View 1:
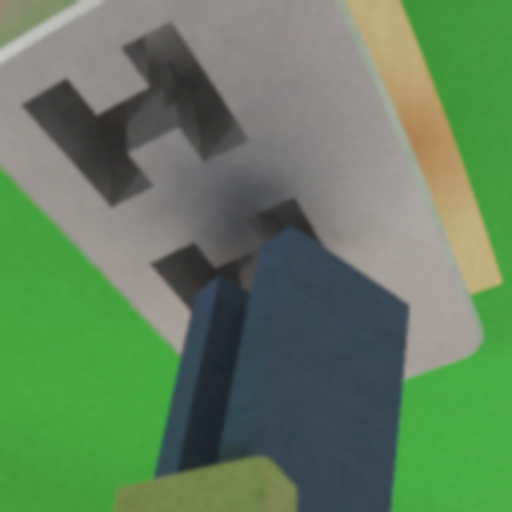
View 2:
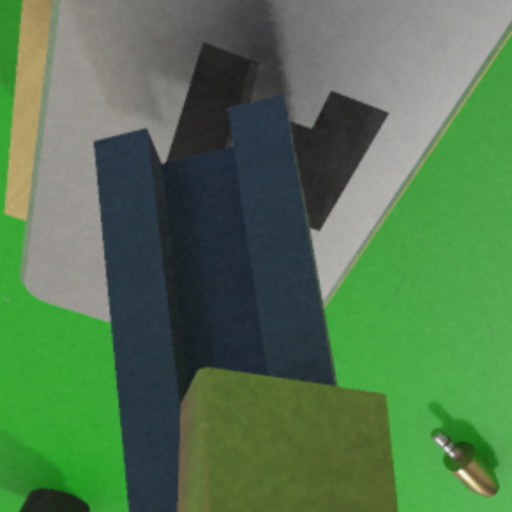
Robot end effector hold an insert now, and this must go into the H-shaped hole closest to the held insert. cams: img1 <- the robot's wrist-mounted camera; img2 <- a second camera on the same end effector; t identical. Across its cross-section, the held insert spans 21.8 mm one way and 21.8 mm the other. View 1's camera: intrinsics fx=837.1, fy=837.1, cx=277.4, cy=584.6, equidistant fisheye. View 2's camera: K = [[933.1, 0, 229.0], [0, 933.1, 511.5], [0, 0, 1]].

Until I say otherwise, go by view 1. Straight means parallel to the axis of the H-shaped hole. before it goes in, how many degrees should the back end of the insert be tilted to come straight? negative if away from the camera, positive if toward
+5°
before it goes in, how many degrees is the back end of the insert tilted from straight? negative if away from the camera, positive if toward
-5°
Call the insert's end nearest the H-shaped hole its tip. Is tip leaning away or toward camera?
toward
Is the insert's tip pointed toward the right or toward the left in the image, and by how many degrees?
Toward the right, 18°
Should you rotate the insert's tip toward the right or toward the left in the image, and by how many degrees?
Toward the left, 18°
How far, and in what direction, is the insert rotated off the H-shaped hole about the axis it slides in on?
27 degrees counterclockwise
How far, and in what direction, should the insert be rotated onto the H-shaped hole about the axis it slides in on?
27 degrees clockwise
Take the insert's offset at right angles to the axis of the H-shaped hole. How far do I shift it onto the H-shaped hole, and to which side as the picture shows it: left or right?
5.9 mm to the left
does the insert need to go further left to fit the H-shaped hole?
yes
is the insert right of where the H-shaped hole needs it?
yes
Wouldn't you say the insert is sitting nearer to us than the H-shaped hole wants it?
Yes
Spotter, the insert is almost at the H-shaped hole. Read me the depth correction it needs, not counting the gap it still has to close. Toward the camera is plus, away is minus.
-2.0 mm
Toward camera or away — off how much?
2.0 mm toward the camera.
